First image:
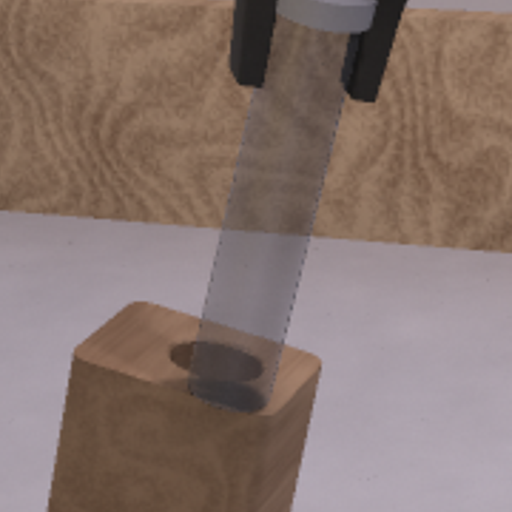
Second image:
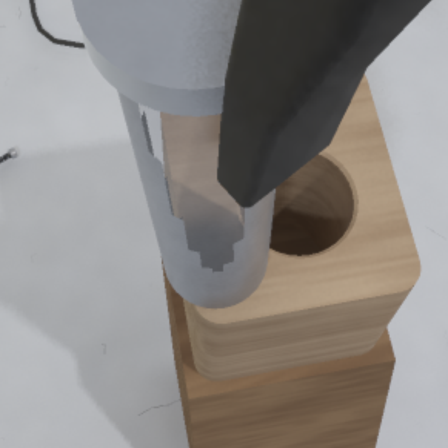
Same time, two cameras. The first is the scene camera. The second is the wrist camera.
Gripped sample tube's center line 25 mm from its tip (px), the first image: (248, 306)
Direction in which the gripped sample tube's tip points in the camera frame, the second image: [0.01, 0.41, 0.91]
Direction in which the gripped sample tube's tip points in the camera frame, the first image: [-0.25, 0.84, 0.49]

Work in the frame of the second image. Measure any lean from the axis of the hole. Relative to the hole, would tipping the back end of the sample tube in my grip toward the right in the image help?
Yes

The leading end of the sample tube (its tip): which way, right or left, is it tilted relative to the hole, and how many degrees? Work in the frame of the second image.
Right, 1.6°
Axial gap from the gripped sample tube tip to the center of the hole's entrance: 0.8 mm
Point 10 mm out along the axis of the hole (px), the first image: (223, 324)
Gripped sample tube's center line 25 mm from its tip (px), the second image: (213, 222)
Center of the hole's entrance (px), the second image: (297, 199)
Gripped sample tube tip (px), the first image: (228, 393)

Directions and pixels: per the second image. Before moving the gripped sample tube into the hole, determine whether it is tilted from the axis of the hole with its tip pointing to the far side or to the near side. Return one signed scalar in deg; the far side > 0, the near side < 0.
3.6

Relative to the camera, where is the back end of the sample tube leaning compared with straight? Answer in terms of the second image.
Toward the camera
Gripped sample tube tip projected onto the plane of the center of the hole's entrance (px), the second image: (215, 259)
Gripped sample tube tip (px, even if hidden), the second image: (215, 258)
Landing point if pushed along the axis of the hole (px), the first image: (227, 395)

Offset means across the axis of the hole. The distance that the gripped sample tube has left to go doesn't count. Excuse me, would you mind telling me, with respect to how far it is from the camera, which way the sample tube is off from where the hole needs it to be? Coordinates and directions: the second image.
Too near the camera
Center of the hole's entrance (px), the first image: (216, 359)
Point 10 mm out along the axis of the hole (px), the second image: (301, 181)
